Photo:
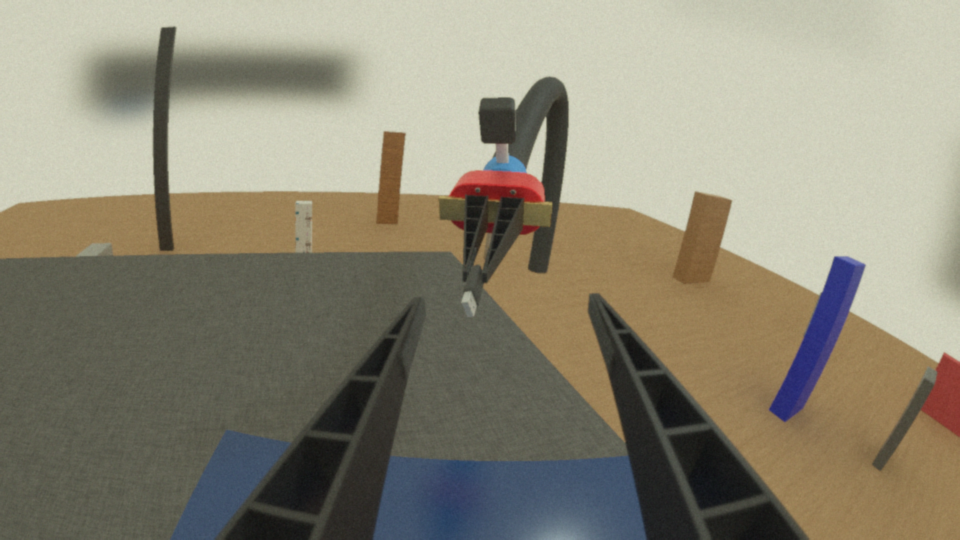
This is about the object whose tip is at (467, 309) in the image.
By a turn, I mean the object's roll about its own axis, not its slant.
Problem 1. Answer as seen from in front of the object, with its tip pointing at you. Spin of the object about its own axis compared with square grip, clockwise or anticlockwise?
anticlockwise
